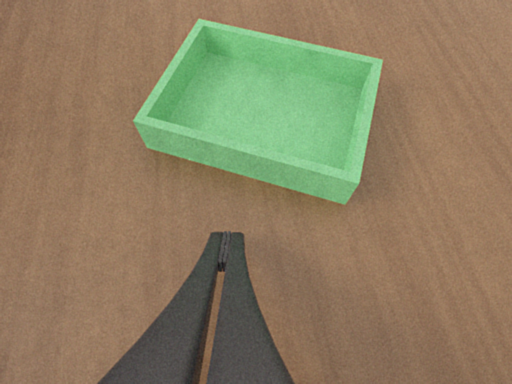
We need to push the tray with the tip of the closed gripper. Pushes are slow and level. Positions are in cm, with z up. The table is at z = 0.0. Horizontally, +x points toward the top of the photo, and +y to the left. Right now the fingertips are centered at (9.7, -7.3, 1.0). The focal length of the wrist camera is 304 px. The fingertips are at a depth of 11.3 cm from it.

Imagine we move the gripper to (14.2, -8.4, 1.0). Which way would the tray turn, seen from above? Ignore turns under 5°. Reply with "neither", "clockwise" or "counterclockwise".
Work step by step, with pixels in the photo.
The push goes from (227, 235) to (257, 138).
In the photo, it goes mostly up.
The center of mass is at (265, 108). Projected to the push's height, it's at (265, 102).
The push's line passes through the center of mass.
Pushing up, through the center of mass, slides it with almost no turn.
Answer: neither

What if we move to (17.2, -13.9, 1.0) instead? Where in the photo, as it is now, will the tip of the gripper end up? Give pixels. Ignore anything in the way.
(371, 88)
